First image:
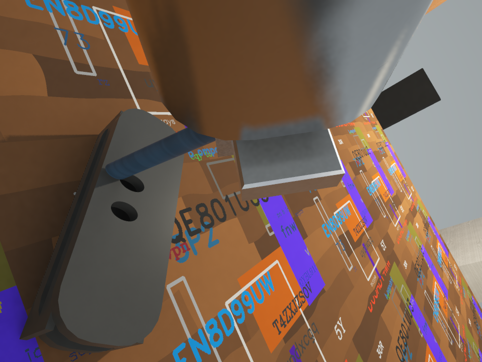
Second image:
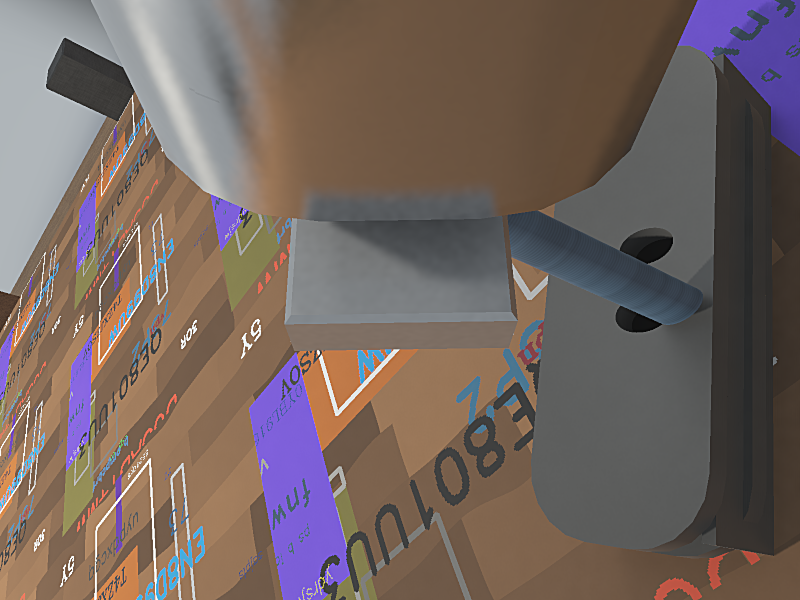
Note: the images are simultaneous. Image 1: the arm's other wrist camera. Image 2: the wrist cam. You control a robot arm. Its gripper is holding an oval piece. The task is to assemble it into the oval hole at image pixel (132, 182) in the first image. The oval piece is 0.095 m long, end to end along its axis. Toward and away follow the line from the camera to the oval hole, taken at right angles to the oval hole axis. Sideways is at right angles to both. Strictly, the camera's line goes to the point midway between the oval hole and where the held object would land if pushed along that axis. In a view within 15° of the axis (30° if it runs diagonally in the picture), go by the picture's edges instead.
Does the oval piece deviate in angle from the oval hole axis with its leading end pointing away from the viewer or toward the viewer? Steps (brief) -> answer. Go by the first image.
Leading end at [116, 171]
50 mm back along its center line: [192, 138]
If it were straight, that would be at [175, 120]
The difference has a component of 3.3 px away from the viewer
At about 1.43 px/mm, that's 3.3 / 1.43 = 2.3 mm
Its rear end leans asin(2.3 / 50) = 3° that way, so its leading end points toward the viewer
Final answer: Toward

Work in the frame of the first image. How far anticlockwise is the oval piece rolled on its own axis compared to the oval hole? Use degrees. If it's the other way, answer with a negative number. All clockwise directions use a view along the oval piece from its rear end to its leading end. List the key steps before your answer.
Across its leading end, its midline runs from [115, 178] to [116, 164]
Matched to the oval hole, that would run from [114, 177] to [118, 165]
So it's rolled about 14° anticlockwise
Final answer: +14

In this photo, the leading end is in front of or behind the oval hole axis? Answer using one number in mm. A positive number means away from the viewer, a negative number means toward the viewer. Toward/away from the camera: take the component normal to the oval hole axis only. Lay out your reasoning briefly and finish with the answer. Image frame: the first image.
The first image: leading end at [116, 171], oval hole at [132, 182]
The second image: leading end at [679, 306], oval hole at [642, 313]
Let g be the gap along the axis, d the offset away from the first image's camera, and s the offset downward in the first image
s ≈ -9.5 mm
In the first image it looks -2.3 mm out along the axis: 0.64 g + 0.77 d + 0.03 s = -2.3
In the second image it looks -5.3 mm across the axis (down is positive): 1.0 d + 0.07 s = -5.3
Solving: g = 2.4 mm, d = -4.6 mm
Final answer: -4.6

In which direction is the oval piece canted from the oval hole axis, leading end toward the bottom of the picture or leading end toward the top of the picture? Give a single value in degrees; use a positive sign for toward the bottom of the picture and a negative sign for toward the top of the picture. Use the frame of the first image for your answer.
-12

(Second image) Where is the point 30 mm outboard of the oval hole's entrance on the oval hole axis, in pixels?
[568, 273]

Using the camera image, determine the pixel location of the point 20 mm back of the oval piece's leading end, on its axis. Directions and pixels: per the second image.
[616, 277]

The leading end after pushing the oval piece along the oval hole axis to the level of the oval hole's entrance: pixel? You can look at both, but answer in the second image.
[684, 309]

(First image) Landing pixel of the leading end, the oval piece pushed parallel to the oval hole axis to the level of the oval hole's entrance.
[113, 173]

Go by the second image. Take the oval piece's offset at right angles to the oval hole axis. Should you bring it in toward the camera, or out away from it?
Out away from it

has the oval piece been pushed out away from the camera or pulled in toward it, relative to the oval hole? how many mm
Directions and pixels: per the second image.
pulled in toward the camera, 9.0 mm
